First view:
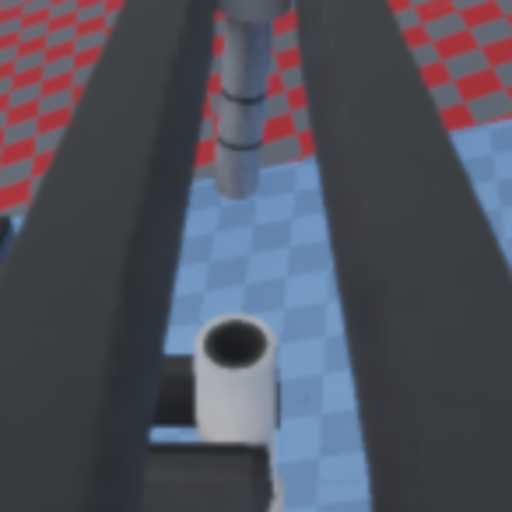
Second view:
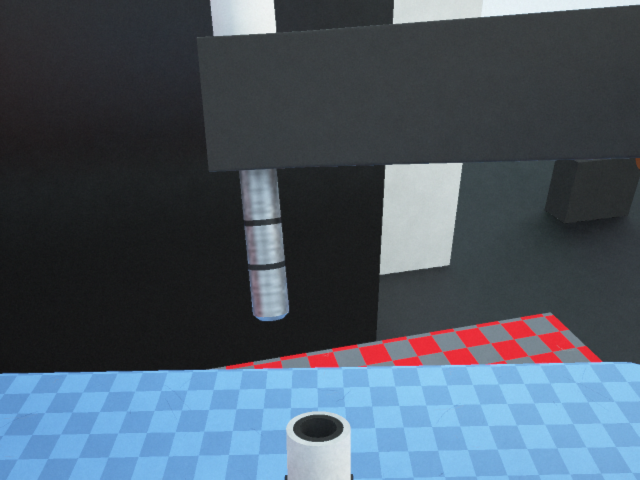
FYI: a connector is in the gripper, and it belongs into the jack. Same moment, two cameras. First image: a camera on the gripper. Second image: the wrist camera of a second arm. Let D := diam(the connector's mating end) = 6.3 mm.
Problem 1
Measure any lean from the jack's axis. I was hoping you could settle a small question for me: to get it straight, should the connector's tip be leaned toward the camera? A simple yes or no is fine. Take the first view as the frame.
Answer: No
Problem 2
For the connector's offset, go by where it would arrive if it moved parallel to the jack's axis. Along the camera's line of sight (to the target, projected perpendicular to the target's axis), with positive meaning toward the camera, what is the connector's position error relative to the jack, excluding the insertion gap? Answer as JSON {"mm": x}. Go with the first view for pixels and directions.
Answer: {"mm": -7.9}
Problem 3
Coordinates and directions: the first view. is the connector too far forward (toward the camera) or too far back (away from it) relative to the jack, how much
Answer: too far back, 7.9 mm
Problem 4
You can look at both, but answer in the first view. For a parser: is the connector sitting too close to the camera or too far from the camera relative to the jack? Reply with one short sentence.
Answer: It is too far from the camera.
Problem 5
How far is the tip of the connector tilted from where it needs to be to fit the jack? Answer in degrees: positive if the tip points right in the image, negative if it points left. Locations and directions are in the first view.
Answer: -5°
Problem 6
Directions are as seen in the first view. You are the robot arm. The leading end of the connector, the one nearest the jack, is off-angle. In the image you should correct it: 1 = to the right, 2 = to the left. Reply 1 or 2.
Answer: 1
